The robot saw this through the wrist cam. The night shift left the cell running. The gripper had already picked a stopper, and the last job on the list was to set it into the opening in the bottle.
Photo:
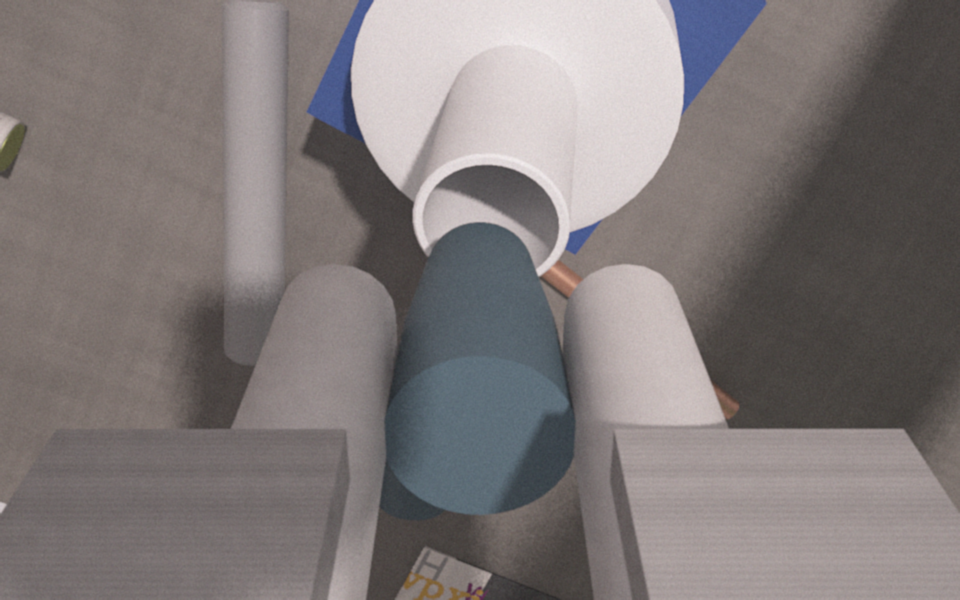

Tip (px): (479, 270)
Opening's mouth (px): (490, 225)
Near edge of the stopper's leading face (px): (488, 222)
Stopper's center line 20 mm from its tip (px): (479, 342)
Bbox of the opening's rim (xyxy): [422, 164, 558, 281]
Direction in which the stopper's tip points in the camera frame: [0.00, -0.47, 0.88]
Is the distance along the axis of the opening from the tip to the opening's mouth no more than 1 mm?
No
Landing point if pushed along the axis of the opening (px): (486, 238)
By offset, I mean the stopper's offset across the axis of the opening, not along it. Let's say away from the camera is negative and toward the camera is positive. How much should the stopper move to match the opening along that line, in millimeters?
+2.4 mm
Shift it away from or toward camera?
Toward
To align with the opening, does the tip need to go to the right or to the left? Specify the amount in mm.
0.3 mm right
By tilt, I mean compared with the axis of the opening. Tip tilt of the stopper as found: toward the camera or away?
As found, the tip is tilted 9° away from the camera.
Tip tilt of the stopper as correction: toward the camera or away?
As correction, the tip should be tilted 9° toward the camera.
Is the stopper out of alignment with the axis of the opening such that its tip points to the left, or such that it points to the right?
Left
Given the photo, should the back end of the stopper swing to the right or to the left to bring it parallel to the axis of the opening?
Left
